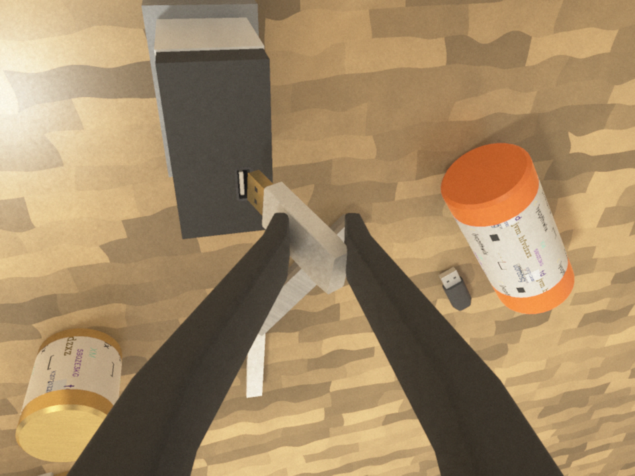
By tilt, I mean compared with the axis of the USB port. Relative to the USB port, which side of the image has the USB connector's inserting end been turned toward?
Left
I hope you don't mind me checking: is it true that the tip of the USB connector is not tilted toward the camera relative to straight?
No
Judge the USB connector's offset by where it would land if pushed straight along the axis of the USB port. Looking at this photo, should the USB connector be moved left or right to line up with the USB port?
It should be moved left.
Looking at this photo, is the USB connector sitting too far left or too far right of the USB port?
It's sitting too far right.
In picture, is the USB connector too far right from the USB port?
Yes
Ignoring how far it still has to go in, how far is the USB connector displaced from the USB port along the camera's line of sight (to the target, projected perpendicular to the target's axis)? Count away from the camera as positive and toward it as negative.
-5.1 mm
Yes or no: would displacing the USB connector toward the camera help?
No
